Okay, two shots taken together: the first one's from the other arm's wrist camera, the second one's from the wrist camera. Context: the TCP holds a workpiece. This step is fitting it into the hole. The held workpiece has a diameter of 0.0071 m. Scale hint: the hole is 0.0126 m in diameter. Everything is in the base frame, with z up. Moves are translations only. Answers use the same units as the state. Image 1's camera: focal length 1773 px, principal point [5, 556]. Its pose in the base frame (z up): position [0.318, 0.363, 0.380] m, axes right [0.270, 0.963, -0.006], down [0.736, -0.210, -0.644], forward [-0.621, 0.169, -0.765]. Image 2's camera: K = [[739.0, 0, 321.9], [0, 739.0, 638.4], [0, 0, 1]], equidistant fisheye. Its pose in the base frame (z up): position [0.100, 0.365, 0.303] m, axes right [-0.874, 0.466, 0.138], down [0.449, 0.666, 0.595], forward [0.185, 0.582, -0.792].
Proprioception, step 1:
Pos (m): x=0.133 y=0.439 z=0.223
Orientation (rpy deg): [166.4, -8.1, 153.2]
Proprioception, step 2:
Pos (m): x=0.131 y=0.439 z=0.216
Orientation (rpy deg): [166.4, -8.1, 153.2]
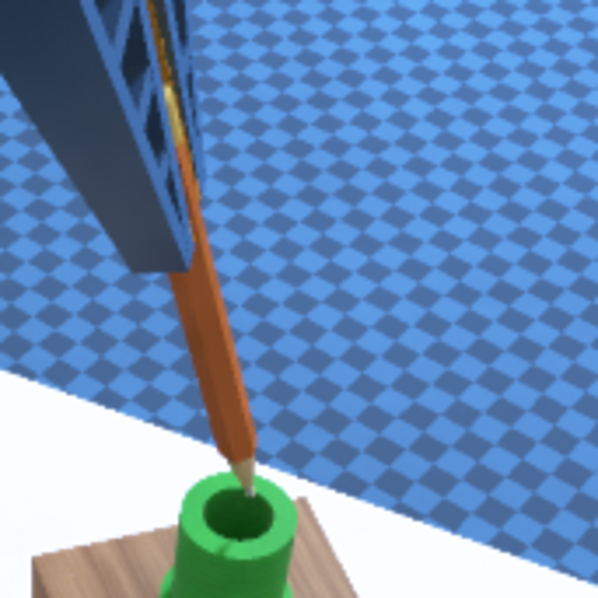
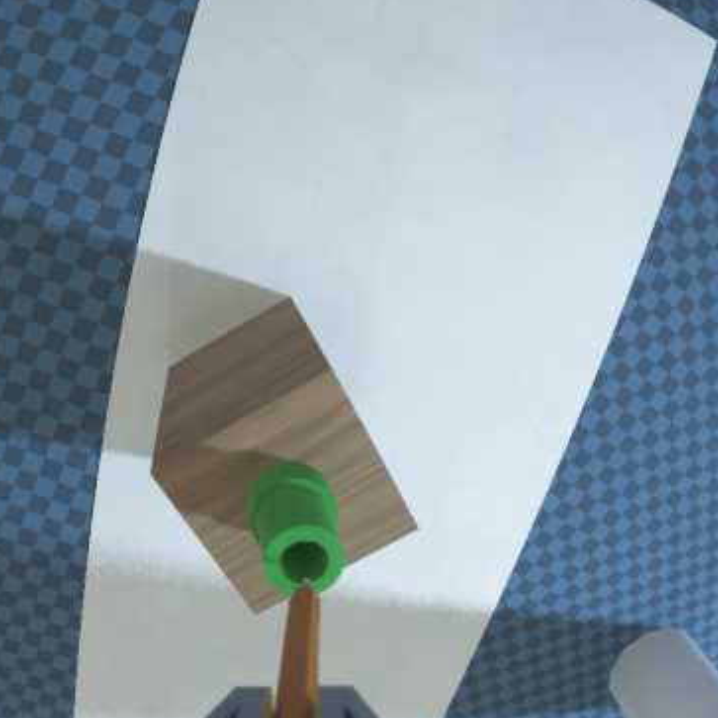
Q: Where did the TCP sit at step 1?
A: x=0.133 y=0.439 z=0.223

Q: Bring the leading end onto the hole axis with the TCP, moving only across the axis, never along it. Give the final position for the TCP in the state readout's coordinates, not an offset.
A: x=0.130 y=0.438 z=0.216

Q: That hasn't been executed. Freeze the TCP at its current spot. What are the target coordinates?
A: x=0.131 y=0.439 z=0.216
